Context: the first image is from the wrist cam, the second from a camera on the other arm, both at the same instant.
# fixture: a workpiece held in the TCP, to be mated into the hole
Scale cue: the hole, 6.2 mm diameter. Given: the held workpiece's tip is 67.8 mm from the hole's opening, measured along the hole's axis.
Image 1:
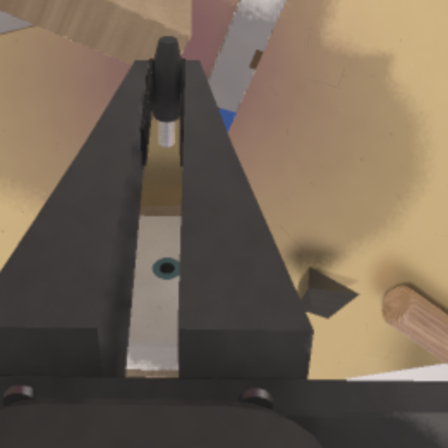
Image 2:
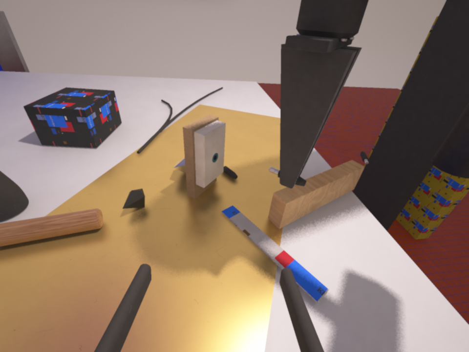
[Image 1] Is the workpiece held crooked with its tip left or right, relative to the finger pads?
left
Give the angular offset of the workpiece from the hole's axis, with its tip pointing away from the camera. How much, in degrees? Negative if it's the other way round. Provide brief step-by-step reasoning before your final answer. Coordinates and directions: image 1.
Tip at (166, 144)
30 mm back along its center line: (167, 62)
If it were straight, that would be at (165, 63)
The difference has a component of 1.1 px away from the camera
At about 1.47 px/mm, that's 1.1 / 1.47 = 0.7 mm
Its rear end leans asin(0.7 / 30) = 1° that way, so its tip points toward the camera
=> -1
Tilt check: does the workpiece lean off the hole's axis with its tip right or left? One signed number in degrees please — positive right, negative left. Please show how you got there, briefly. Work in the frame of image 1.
Tip at (166, 144)
30 mm back along its center line: (167, 62)
If it were straight, that would be at (165, 63)
The difference has a component of 2.6 px right
At about 3.23 px/mm, that's 2.6 / 3.23 = 0.8 mm
Its rear end leans asin(0.8 / 30) = 2° that way, so its tip points left
=> -2
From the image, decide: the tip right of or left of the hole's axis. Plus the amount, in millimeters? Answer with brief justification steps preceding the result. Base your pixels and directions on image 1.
Tip at (166, 144), hole at (167, 268)
Gap along the axis ≈ 67.8 mm
Pushed straight in, it lands at (168, 292)
Its miss has a component of 0.9 px right
Scale that way ≈ 2.57 px/mm
Offset = 0.9 / 2.57 = 0.4 mm
=> right, 0.4 mm
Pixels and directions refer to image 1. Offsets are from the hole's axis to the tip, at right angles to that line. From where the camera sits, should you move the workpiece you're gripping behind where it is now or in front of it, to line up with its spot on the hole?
Behind
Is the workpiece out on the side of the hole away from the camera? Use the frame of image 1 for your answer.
No
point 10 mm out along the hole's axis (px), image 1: (166, 249)
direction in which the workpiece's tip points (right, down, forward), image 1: [-0.02, 0.90, 0.44]
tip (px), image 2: (269, 168)
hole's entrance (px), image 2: (215, 157)
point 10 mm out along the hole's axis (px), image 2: (222, 160)
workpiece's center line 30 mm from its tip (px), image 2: (297, 180)
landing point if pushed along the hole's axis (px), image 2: (215, 148)
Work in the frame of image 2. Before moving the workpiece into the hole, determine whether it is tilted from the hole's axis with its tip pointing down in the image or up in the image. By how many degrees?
up, 2°
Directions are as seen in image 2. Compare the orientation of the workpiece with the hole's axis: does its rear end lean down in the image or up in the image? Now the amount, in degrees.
down, 2°
